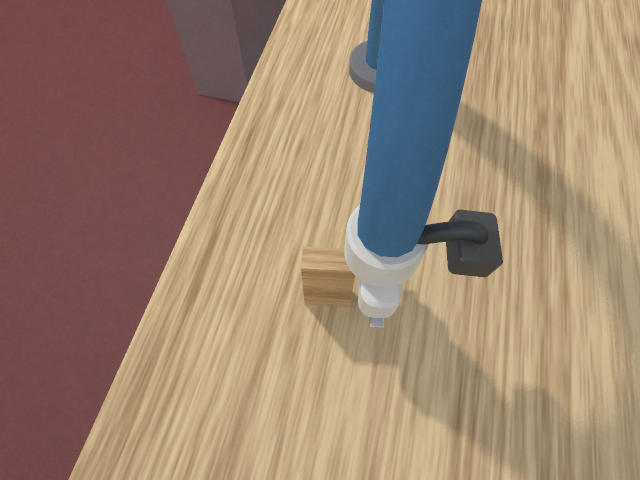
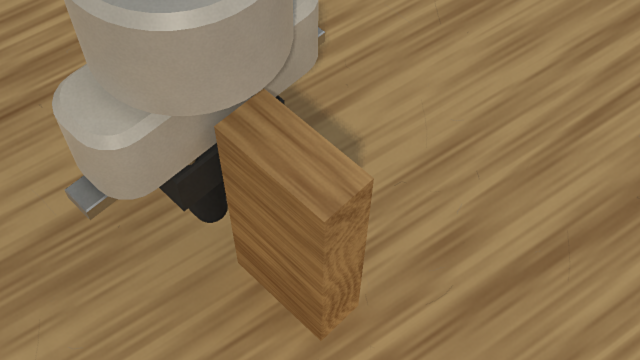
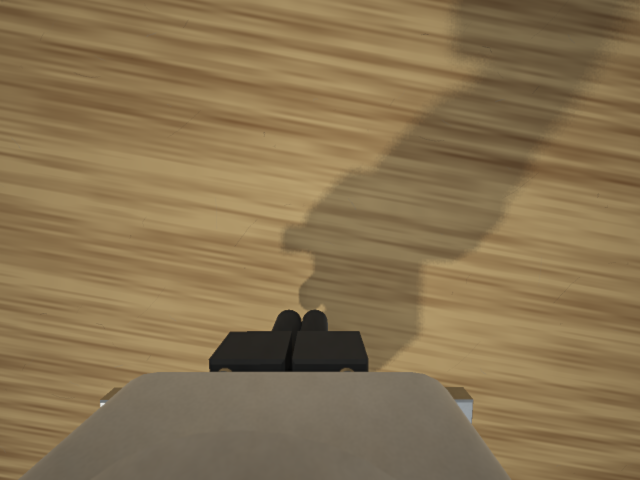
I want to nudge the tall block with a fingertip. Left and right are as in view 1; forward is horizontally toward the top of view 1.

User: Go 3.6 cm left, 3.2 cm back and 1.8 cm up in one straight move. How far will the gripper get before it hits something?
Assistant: About 0.6 cm
